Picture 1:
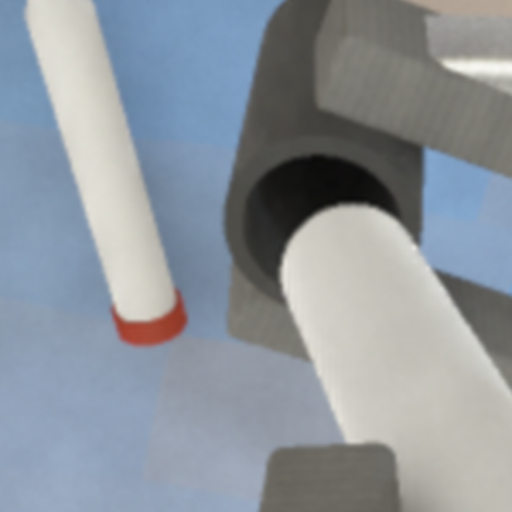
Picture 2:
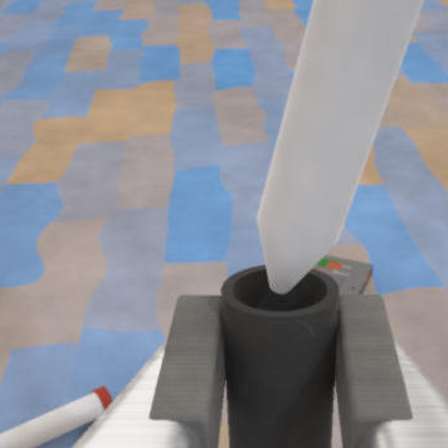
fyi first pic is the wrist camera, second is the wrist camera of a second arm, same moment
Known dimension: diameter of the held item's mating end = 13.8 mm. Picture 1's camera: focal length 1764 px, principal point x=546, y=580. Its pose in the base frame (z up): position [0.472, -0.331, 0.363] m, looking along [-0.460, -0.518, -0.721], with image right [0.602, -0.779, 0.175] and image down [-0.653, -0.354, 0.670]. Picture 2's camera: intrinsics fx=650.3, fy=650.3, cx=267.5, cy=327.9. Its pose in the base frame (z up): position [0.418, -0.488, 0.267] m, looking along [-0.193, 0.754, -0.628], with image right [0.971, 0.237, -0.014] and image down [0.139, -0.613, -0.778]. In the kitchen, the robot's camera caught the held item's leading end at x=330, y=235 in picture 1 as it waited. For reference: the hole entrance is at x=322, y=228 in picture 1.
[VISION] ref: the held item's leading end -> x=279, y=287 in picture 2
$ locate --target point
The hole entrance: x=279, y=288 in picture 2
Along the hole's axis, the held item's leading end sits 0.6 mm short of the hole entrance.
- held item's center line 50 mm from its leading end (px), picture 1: x=430, y=422
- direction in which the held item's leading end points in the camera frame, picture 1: [-0.27, -0.47, 0.84]
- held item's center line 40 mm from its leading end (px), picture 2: x=350, y=57
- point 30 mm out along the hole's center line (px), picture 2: x=279, y=114
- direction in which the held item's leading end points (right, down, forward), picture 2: [-0.23, 0.76, 0.61]
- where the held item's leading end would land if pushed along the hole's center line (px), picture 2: x=279, y=291
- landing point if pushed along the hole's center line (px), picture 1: x=331, y=232
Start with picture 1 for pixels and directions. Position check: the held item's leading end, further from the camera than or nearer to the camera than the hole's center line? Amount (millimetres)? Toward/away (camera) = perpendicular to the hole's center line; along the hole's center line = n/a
further, 0.3 mm
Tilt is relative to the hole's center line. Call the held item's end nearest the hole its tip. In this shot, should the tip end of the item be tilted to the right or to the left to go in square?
It should be tilted to the right.
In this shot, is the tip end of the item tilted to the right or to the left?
It's tilted to the left.
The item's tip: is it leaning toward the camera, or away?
away
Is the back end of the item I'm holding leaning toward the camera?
Yes.
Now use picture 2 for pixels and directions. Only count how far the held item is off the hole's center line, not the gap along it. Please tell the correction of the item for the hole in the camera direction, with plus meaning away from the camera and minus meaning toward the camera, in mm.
+1.0 mm
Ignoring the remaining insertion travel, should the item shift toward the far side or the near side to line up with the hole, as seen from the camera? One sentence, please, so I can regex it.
It should shift toward the far side.
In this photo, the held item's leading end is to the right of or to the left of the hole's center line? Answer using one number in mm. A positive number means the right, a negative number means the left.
-0.1
